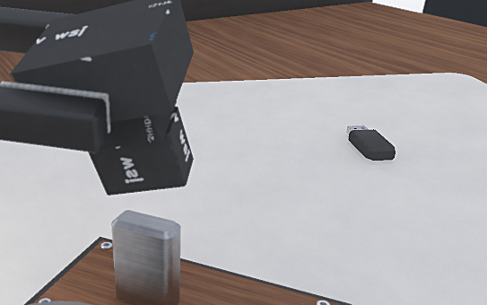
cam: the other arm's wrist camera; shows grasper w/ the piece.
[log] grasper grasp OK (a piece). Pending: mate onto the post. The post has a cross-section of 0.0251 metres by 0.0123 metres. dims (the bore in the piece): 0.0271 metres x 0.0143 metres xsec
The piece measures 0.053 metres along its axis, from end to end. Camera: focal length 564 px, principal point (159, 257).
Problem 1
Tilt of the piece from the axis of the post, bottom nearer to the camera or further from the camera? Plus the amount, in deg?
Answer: 8° further
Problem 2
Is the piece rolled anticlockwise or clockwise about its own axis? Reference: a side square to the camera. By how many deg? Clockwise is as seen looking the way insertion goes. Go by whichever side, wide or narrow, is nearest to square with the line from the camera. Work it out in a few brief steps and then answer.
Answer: Across its bottom, its midline runs from (112, 181) to (190, 172)
Square to the camera, that would run from (111, 191) to (189, 162)
So it's rolled about 24° clockwise
So: 24° clockwise
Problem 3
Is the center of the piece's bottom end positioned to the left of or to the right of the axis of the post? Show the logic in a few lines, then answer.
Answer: Bottom at (150, 177), post at (145, 220)
Gap along the axis ≈ 15.9 mm
Pushed straight on, it lands at (151, 216)
Its miss has a component of 5.3 px to the right
Scale that way ≈ 2.72 px/mm
Offset = 5.3 / 2.72 = 1.9 mm
So: right
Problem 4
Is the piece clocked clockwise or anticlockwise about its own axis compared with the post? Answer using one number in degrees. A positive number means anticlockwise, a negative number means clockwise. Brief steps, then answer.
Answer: Across its bottom, its midline runs from (112, 181) to (190, 172)
Matched to the post, that would run from (115, 176) to (187, 178)
So it's rolled about 13° anticlockwise
So: 13
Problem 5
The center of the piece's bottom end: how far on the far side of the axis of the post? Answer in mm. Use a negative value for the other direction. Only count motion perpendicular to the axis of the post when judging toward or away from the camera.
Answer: 3.0
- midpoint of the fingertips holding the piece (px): (125, 81)
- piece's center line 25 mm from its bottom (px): (127, 115)
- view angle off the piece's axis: 58°
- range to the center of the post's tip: 20.6 cm
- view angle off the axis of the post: 60°
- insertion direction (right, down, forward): [0.01, 0.83, 0.55]
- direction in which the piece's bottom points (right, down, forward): [0.29, 0.71, 0.64]
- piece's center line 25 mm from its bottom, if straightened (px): (149, 107)
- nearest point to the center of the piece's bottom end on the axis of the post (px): (144, 180)
